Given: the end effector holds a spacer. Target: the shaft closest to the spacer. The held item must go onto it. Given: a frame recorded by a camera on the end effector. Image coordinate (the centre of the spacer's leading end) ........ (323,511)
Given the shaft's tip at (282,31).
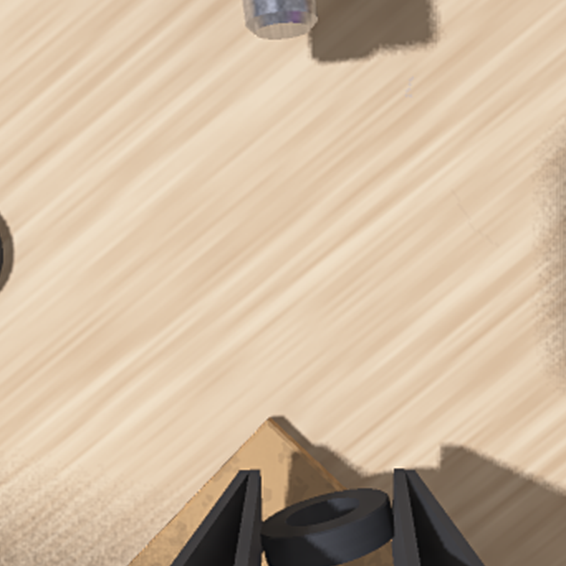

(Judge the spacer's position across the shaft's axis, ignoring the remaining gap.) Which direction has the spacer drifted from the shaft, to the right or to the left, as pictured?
It has drifted to the left.
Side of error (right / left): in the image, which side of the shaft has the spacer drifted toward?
Left
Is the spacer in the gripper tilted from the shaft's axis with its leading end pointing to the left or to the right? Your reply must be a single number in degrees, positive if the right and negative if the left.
-7.9
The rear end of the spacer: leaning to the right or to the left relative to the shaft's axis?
right
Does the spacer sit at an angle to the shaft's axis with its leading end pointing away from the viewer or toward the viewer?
toward
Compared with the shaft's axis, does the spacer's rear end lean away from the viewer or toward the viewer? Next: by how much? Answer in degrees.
away, 4.4 deg
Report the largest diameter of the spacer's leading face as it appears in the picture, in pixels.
135 px
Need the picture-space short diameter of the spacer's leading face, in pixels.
36 px
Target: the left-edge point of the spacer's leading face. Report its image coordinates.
(257,528)
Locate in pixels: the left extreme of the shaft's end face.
(254,34)
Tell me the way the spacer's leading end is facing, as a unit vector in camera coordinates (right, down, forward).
[-0.24, -0.94, -0.23]
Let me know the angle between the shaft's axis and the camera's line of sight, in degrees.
74.7 deg
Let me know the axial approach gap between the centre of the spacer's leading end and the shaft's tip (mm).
69.5 mm
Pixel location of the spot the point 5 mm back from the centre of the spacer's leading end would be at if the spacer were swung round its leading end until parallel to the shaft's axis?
(326,543)
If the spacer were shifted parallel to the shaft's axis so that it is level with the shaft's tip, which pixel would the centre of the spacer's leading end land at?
(263,31)
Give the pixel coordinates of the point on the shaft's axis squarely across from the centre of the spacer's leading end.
(340,508)
